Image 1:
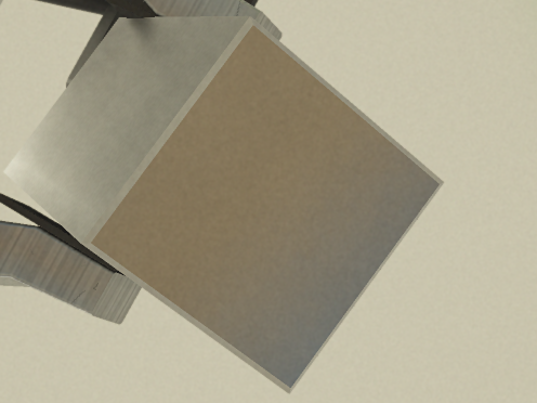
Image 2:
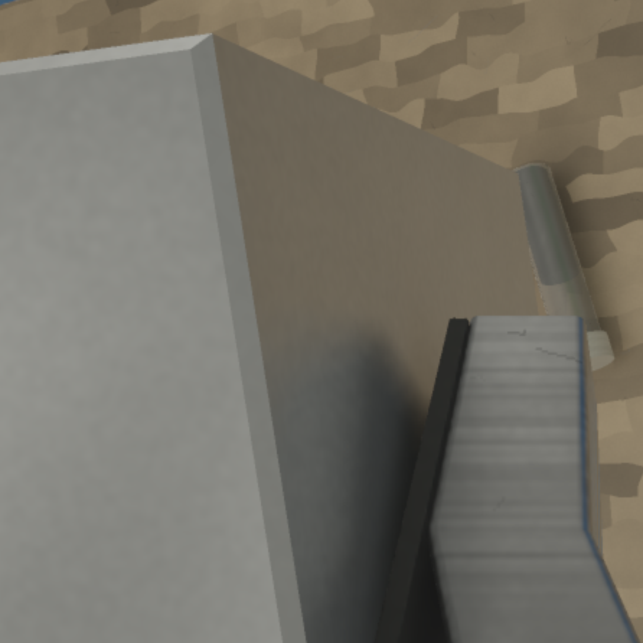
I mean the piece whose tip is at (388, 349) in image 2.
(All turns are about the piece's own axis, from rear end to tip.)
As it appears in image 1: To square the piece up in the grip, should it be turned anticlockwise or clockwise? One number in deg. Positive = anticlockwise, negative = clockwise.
8
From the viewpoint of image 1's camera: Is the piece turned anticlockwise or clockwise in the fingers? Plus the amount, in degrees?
clockwise, 8 degrees
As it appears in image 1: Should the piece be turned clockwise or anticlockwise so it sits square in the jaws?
anticlockwise
